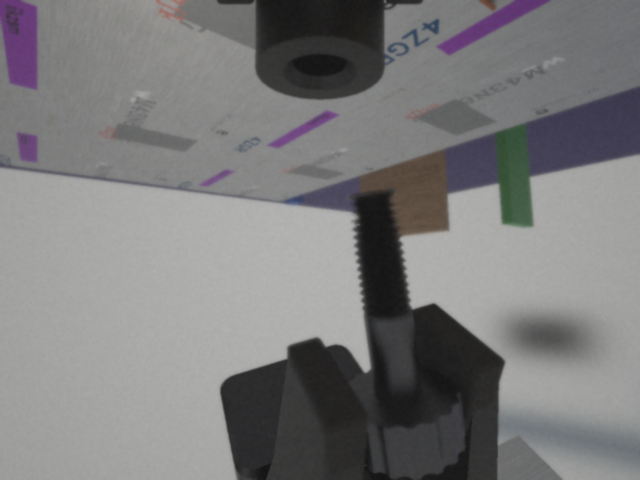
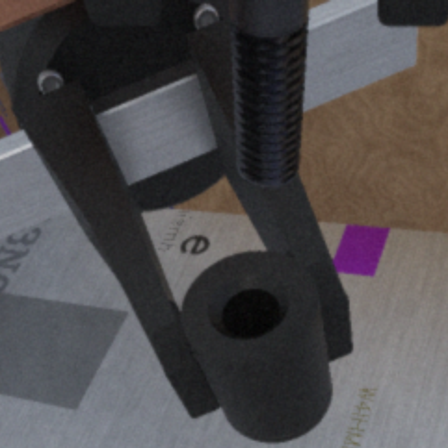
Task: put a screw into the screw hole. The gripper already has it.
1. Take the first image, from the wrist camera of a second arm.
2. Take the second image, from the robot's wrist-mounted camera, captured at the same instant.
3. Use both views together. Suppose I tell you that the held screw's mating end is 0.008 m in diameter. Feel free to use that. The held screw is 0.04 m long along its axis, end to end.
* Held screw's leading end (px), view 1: (371, 191)
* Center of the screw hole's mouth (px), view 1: (319, 73)
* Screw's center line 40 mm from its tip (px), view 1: (403, 432)
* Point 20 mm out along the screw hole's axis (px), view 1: (319, 195)
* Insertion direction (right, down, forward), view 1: [0.00, -1.00, 0.01]
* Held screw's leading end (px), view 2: (268, 166)
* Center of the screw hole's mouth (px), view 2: (248, 305)
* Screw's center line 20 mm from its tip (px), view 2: (269, 3)
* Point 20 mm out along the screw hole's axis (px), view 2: (216, 205)
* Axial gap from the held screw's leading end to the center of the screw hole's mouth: 19.8 mm
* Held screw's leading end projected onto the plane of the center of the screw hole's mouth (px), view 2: (290, 271)
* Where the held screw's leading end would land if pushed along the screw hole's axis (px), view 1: (370, 64)
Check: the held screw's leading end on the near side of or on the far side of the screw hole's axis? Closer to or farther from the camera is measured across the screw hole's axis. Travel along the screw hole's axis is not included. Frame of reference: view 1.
Near side
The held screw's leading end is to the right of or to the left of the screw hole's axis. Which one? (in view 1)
Right
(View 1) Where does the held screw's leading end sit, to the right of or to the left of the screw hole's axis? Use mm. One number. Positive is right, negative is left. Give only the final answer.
8.1
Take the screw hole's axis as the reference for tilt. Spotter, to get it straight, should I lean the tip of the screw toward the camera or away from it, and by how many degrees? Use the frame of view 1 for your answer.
Away from the camera, 6°
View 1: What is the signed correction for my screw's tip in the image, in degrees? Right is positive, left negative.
8°
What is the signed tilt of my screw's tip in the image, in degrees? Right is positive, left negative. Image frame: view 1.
-8°
